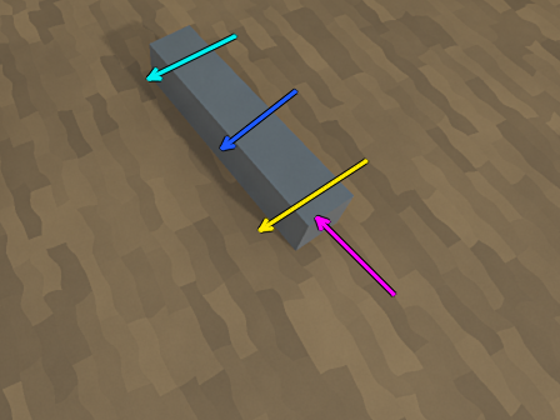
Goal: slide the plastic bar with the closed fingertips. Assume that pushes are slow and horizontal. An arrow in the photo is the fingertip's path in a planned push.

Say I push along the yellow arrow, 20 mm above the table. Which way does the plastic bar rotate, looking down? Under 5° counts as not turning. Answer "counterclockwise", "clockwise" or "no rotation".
clockwise
